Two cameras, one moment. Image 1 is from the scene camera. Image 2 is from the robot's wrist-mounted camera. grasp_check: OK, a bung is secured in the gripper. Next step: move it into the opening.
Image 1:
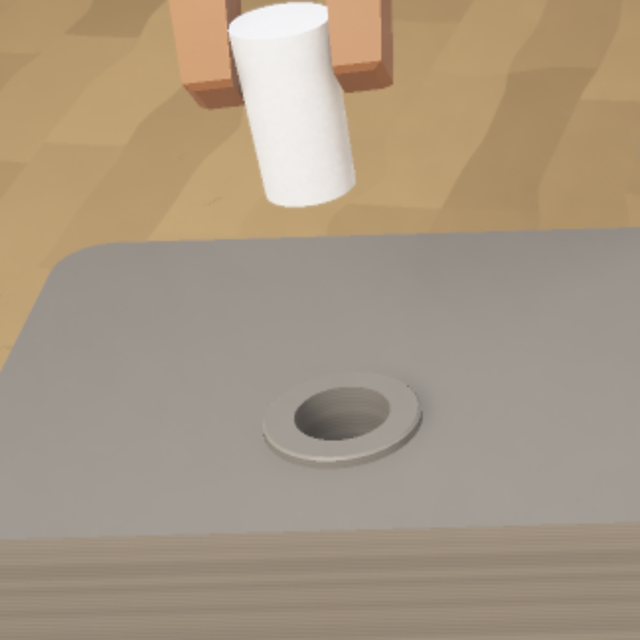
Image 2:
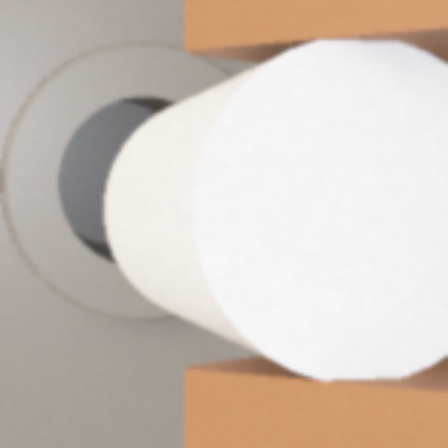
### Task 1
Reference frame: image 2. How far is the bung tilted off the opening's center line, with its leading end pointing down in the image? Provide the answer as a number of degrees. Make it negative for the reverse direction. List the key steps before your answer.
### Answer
Leading end at (214, 209)
20 mm back along its center line: (333, 209)
If it were straight, that would be at (295, 238)
The difference has a component of 28.4 px up in the image
At about 24.98 px/mm, that's 28.4 / 24.98 = 1.1 mm
Its tail end leans asin(1.1 / 20) = 3° that way, so its leading end points down in the image
Answer: 3
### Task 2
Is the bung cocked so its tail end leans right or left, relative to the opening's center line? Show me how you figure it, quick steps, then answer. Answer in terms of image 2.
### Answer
Leading end at (214, 209)
20 mm back along its center line: (333, 209)
If it were straight, that would be at (295, 238)
The difference has a component of 38.7 px right
At about 24.41 px/mm, that's 38.7 / 24.41 = 1.6 mm
Its tail end leans asin(1.6 / 20) = 5° that way, so its leading end points left
Answer: Right
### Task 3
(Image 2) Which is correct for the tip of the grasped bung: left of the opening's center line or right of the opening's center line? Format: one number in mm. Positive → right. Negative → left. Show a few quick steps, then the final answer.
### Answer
Leading end at (214, 209), opening at (144, 182)
Gap along the axis ≈ 35.9 mm
Pushed straight in, it lands at (138, 182)
Its miss has a component of 5.9 px left
Scale that way ≈ 12.9 px/mm
Offset = 5.9 / 12.9 = 0.5 mm
Answer: -0.5
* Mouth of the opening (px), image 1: (342, 413)
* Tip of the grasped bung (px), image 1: (310, 187)
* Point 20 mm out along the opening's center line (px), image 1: (325, 289)
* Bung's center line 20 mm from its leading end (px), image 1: (284, 45)
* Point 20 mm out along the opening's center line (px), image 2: (180, 195)
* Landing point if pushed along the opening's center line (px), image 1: (342, 414)
